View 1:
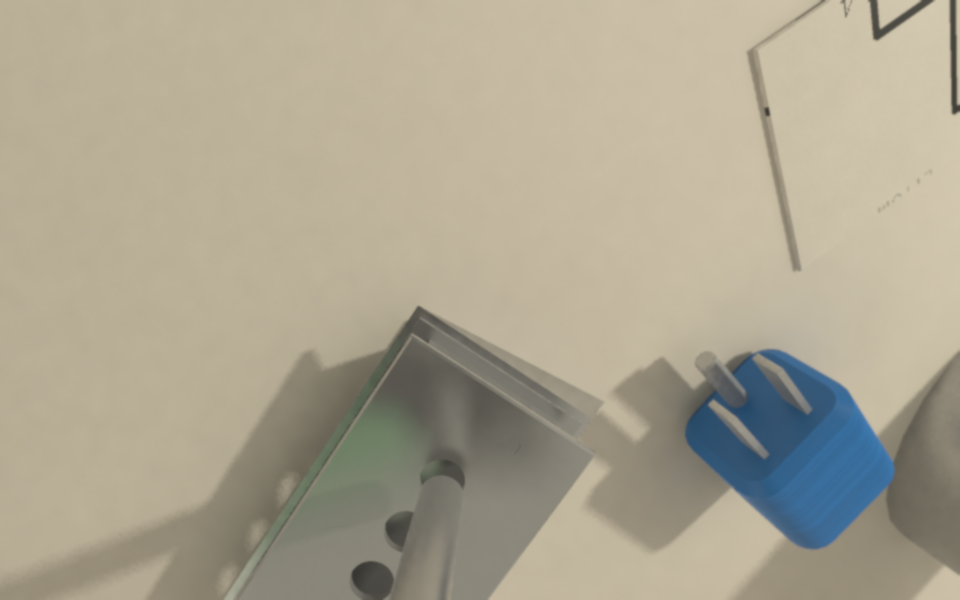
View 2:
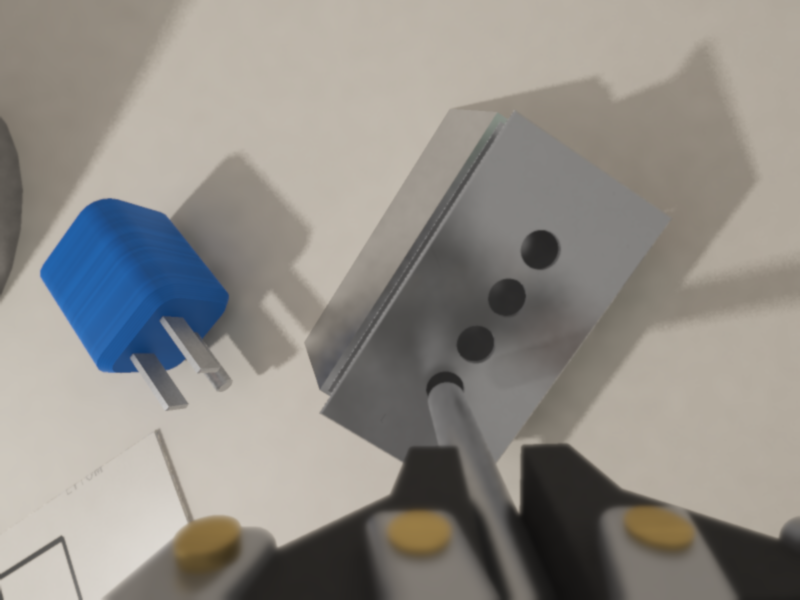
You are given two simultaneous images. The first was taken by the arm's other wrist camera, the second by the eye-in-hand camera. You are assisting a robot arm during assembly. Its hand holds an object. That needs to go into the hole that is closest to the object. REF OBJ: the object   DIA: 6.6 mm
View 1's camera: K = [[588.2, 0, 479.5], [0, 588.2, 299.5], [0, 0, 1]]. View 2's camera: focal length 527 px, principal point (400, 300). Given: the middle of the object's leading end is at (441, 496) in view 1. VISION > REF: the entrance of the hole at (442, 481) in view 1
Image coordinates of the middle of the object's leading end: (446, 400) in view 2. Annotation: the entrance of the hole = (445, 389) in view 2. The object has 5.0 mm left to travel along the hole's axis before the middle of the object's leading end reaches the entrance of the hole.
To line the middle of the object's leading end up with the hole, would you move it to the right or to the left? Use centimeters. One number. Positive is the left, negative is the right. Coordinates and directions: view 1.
0.02

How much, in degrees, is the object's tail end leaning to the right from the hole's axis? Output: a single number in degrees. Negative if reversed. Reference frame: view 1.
-2

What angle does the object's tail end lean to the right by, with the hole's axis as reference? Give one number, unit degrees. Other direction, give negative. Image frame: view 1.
-2
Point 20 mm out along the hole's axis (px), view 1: (431, 557)
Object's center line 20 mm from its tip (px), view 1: (423, 582)
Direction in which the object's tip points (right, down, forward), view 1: [0.04, -0.16, 0.99]
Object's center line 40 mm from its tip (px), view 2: (495, 539)
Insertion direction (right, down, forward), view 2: [0.00, -0.17, 0.99]
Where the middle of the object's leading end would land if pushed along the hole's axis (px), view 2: (444, 390)
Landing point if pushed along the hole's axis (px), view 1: (443, 480)

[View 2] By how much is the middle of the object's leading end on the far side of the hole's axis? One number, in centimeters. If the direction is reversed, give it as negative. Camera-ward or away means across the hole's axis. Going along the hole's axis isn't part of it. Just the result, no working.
0.01

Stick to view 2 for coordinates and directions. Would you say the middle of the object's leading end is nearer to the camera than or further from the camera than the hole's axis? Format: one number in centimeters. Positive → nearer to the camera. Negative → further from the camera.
-0.01
